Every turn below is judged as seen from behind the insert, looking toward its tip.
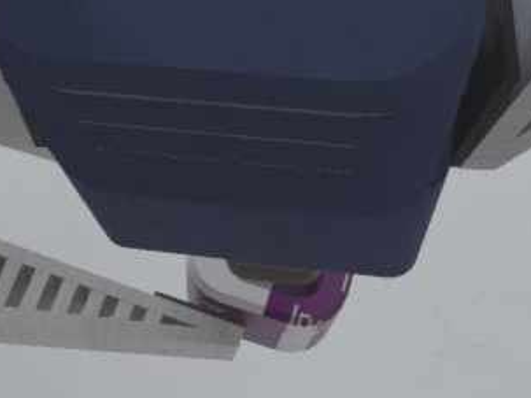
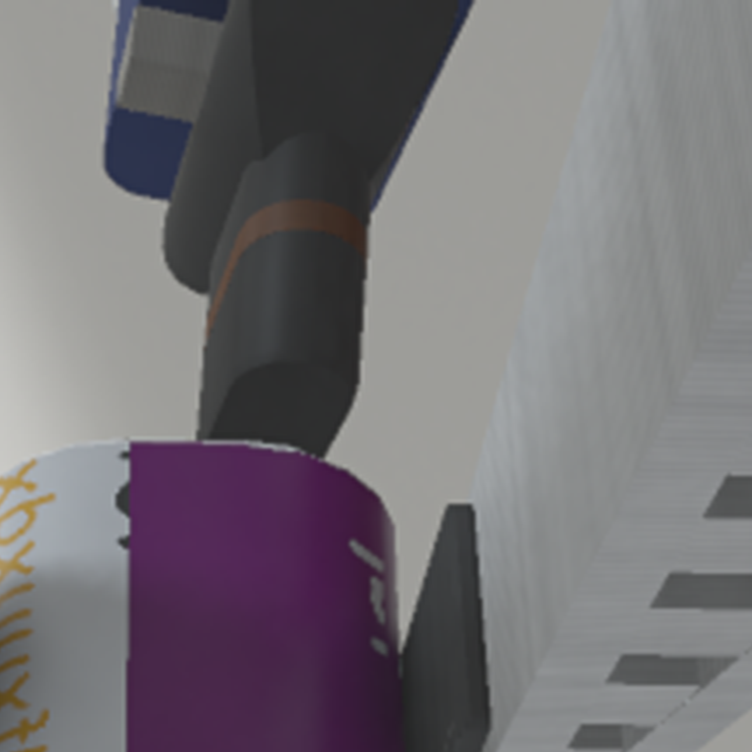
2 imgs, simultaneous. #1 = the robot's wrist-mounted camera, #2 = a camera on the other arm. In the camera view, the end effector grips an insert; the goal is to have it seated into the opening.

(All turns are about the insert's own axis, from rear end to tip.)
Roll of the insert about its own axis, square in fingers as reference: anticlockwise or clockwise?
clockwise
